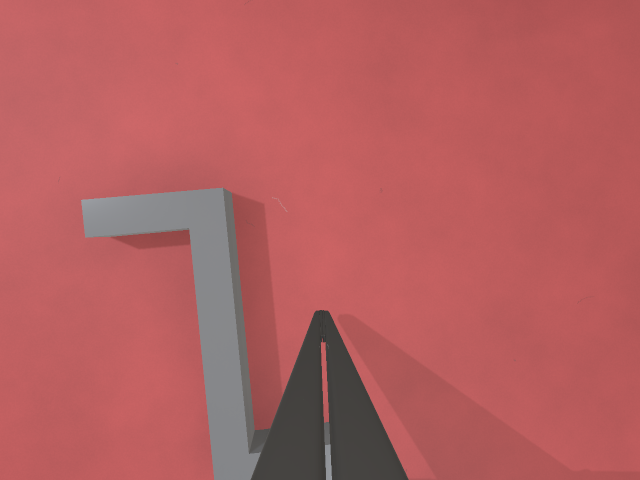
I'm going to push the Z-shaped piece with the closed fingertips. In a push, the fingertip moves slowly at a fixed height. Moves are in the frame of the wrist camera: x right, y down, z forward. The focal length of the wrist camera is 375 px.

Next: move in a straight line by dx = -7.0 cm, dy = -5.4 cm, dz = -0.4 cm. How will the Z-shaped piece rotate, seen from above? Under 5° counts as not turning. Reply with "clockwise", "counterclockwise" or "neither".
counterclockwise
